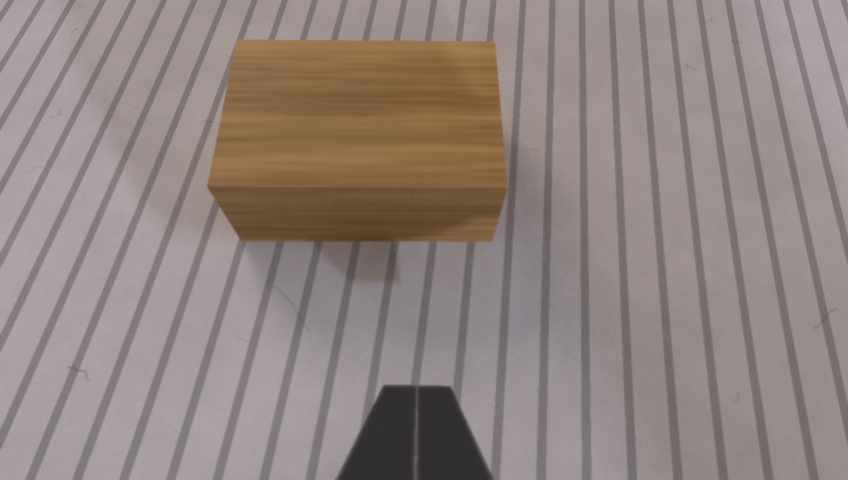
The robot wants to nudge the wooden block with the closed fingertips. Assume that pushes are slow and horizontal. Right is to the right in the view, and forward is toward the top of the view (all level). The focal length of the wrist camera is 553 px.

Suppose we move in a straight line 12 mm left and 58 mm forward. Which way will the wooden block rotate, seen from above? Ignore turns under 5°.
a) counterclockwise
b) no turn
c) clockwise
b
